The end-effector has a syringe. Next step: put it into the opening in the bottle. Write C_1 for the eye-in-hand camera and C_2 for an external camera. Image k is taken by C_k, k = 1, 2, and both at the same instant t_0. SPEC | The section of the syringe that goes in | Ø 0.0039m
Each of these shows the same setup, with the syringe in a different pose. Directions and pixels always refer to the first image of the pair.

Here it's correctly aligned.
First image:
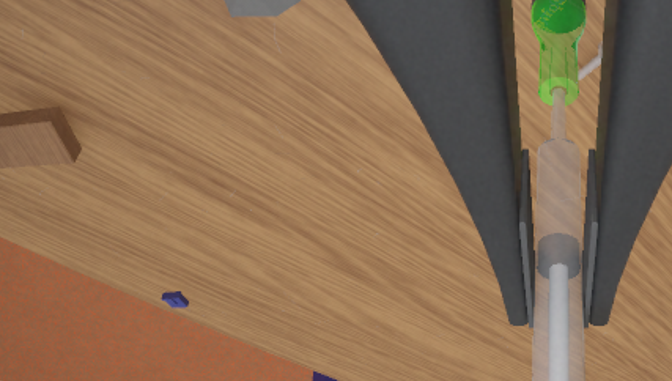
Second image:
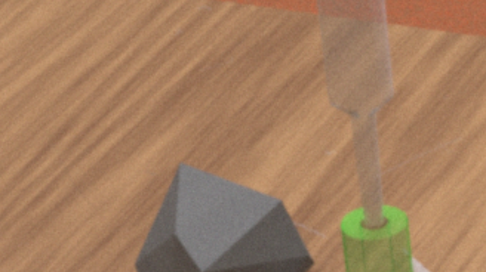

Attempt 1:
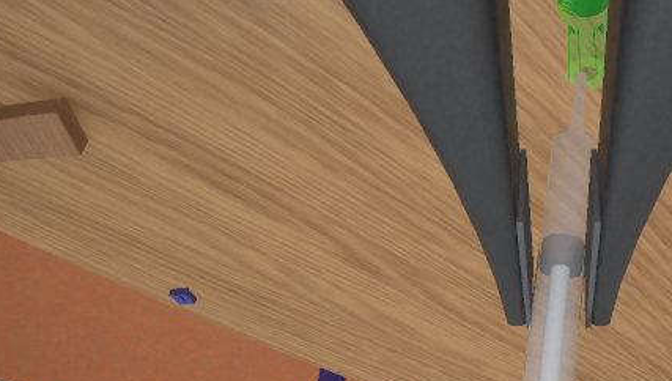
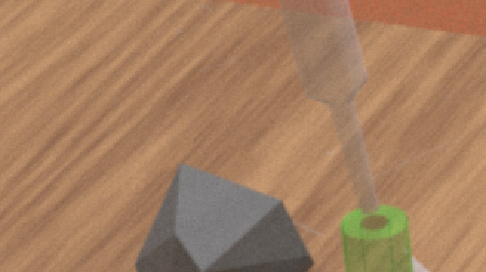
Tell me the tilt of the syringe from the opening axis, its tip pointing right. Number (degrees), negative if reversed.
5.9

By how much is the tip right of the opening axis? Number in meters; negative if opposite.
-0.0017
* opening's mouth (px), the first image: (588, 73)

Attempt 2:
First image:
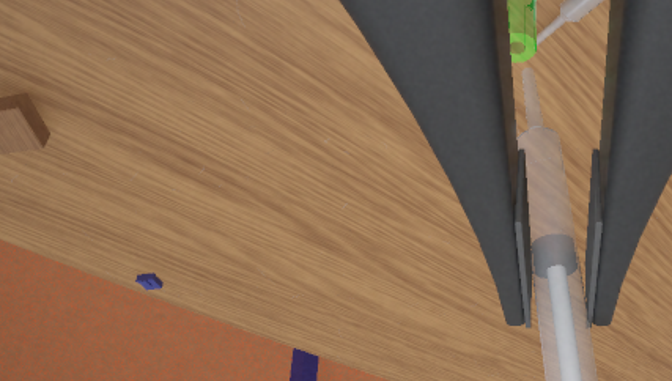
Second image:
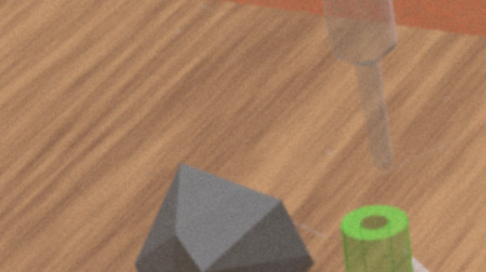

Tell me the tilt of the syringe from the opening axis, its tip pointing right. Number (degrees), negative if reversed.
-5.0

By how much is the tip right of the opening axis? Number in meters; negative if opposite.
0.0027
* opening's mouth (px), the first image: (516, 48)
